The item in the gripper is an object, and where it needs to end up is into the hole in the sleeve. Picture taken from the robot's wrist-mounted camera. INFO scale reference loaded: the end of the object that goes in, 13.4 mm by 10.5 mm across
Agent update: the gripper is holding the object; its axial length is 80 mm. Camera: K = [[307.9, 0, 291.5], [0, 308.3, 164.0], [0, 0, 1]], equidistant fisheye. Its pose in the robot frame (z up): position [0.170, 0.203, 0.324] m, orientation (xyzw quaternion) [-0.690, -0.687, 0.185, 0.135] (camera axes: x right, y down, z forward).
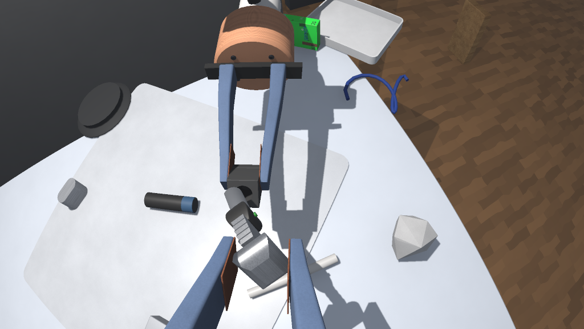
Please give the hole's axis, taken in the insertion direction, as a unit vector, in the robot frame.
[-0.75, -0.07, -0.66]
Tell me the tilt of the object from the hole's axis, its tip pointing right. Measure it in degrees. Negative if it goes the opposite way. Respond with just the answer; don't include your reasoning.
-20
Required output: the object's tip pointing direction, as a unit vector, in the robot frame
[-0.70, -0.41, -0.58]
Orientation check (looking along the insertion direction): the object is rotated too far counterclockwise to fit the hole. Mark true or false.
True
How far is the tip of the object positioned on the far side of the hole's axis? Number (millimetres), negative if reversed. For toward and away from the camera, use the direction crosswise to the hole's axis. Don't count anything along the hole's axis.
-3
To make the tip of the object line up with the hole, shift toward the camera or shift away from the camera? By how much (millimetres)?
away, 3 mm
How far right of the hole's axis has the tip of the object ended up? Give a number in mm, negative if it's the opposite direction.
-7
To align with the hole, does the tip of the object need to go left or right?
right
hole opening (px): (243, 194)
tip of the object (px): (232, 195)
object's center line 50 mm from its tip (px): (251, 236)
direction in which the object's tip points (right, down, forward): [-0.36, -0.37, 0.86]
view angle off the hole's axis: 29°
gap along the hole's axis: 12 mm
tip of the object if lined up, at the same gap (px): (240, 202)
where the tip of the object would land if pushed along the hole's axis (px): (235, 188)
